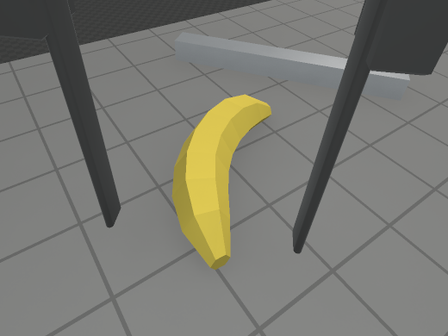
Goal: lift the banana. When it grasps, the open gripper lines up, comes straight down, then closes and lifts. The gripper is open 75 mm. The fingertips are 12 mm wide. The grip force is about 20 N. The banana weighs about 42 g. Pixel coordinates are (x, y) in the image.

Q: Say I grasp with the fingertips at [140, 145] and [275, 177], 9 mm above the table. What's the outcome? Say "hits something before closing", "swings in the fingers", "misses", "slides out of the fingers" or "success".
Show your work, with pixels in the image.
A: Way in: clear.
The fingers overlap it by 15 mm from their tips.
Width at the pads: 27 mm
Once gripped, the pads press on it about 5° from head-on.
Weight: about 42 g
Center of mass: [217, 152], 6 mm horizontally from the middle of where it's gripped
The pads can hold that.
Answer: success
